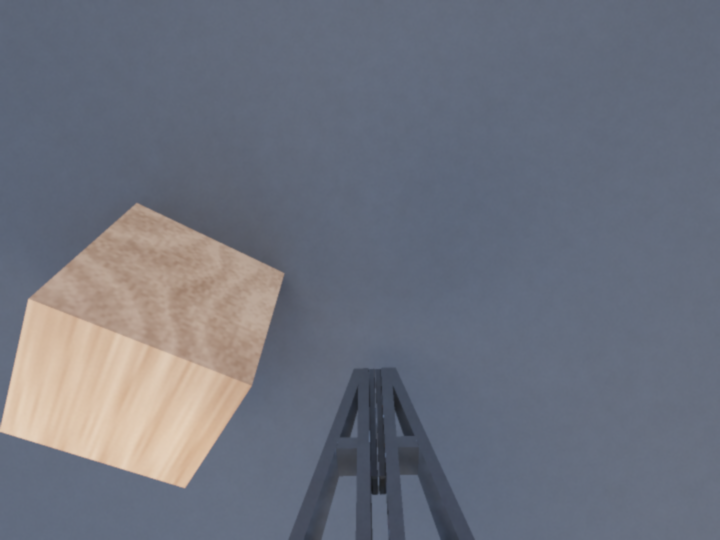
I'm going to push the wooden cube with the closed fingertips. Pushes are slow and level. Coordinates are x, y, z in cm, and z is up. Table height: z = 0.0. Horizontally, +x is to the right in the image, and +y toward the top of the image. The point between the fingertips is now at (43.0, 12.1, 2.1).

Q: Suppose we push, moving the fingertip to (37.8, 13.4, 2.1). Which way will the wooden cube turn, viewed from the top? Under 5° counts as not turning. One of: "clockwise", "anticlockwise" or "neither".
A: neither

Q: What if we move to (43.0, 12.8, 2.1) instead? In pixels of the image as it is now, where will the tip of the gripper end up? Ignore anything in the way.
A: (375, 361)

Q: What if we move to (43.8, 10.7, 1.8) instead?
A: (397, 399)

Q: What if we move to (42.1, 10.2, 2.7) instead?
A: (346, 429)
